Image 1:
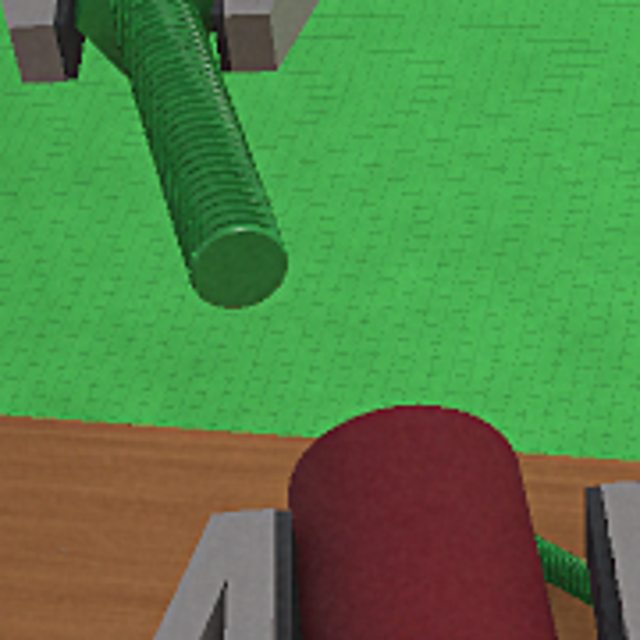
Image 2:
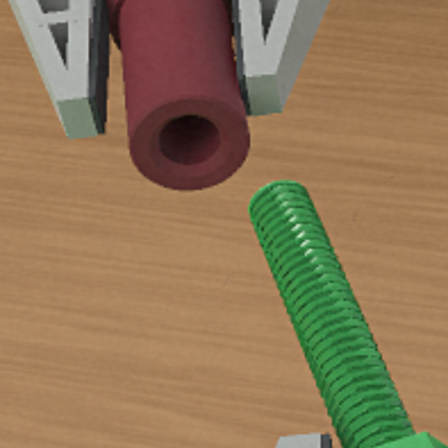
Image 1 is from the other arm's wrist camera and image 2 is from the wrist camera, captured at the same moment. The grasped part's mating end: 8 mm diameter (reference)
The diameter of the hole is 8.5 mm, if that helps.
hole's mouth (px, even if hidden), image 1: (403, 483)
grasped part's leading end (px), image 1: (240, 270)
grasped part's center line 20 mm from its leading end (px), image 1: (194, 134)
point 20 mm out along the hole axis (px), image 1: (373, 294)
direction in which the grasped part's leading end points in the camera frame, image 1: [0.22, 0.58, -0.78]
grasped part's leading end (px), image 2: (277, 202)
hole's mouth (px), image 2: (190, 146)
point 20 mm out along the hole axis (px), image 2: (203, 244)
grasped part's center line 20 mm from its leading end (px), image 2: (327, 319)
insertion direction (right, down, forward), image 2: [-0.17, -0.71, 0.69]
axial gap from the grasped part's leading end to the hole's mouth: 19.7 mm
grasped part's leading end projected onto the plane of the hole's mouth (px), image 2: (258, 107)
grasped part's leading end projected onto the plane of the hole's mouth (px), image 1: (256, 457)

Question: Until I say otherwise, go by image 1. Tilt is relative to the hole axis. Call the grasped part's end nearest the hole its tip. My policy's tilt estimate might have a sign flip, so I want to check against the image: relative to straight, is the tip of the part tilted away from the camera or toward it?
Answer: The tip is tilted toward the camera.

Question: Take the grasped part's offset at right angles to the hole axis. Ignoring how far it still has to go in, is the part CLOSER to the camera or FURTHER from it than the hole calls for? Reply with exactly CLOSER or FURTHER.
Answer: CLOSER

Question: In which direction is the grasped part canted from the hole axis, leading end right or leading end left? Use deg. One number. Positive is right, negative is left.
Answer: 8

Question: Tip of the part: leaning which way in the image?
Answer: Right

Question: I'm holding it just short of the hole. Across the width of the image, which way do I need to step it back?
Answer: To the right.

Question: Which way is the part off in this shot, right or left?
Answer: It's off to the left.

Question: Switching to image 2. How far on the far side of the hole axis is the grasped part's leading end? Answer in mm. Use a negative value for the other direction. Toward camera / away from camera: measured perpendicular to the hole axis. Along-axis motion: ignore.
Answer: -4.7

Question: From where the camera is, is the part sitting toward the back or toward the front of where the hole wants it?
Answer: front

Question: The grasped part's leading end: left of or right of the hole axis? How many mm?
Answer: right, 9.9 mm

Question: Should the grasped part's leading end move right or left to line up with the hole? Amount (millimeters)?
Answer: left, 9.9 mm
